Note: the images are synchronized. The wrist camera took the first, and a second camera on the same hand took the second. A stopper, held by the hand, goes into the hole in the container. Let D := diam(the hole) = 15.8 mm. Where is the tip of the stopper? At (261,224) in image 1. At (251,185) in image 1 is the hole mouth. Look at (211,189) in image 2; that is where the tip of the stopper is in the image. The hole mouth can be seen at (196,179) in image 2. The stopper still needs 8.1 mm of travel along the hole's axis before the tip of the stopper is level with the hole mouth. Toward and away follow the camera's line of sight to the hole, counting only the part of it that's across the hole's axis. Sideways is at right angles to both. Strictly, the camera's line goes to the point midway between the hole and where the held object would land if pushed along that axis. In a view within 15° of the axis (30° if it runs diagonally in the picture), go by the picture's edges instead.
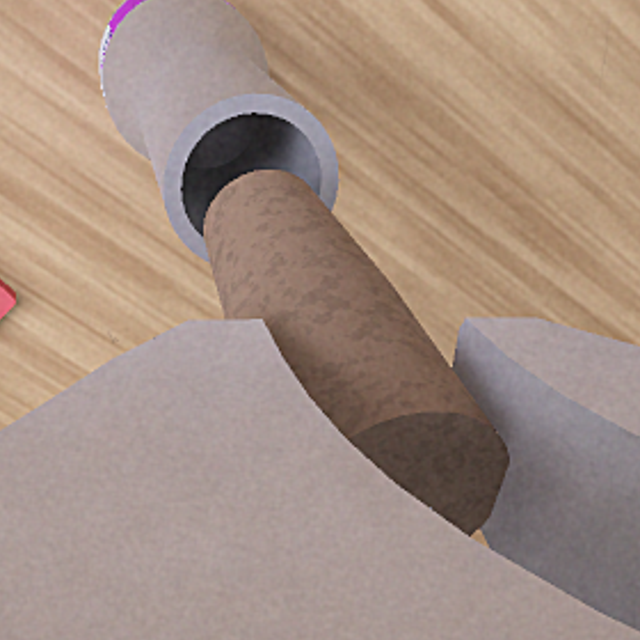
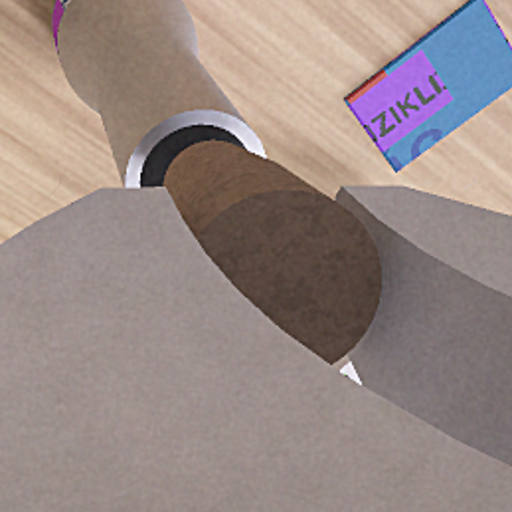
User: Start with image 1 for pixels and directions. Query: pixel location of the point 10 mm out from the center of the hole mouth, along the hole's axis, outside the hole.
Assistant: (266,210)
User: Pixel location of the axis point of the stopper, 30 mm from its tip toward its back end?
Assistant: (352,401)
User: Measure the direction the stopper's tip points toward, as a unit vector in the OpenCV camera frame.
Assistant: [-0.16, -0.63, 0.76]
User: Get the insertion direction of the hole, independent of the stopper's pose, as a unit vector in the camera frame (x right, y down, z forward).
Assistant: [-0.07, -0.46, 0.88]
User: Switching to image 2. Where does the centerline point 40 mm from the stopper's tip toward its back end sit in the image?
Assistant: (276,283)
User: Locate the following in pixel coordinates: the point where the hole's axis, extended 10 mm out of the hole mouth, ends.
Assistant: (212,209)
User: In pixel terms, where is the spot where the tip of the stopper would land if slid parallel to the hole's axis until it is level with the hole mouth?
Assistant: (198,165)
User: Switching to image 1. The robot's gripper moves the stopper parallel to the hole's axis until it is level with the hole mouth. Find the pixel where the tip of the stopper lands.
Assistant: (249,203)
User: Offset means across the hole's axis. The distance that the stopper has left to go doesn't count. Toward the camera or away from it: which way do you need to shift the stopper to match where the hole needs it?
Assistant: Toward
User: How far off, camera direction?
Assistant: 2 mm too far from the camera.
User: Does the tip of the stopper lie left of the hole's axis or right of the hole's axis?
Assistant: left
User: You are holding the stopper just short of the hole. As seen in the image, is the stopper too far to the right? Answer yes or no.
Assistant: No
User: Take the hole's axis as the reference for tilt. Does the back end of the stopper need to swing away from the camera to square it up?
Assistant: No
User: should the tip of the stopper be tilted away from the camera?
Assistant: yes
